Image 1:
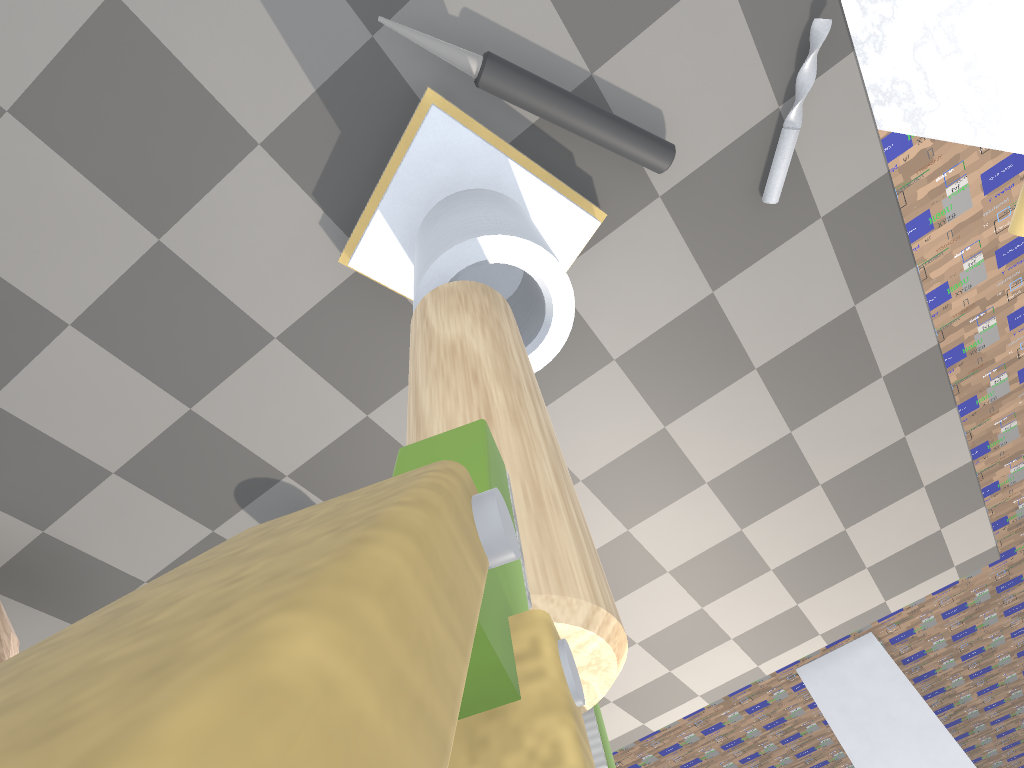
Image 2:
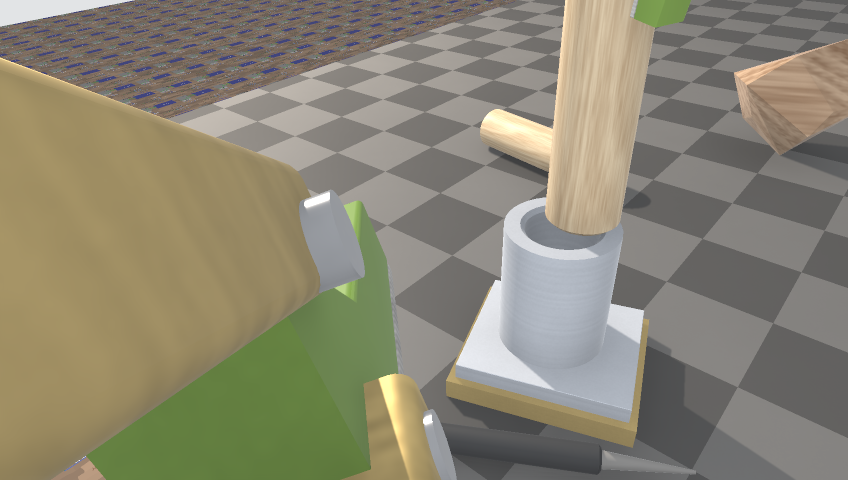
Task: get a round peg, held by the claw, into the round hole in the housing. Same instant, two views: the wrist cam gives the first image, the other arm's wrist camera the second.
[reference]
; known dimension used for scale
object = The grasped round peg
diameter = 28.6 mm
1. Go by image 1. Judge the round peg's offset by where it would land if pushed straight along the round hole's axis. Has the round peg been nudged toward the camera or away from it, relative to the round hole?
Away from it
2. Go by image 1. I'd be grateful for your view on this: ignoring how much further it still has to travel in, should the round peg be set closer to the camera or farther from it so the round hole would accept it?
closer
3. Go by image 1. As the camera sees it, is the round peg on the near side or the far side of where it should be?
the far side
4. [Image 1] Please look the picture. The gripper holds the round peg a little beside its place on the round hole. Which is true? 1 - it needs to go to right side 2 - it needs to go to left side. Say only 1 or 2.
1
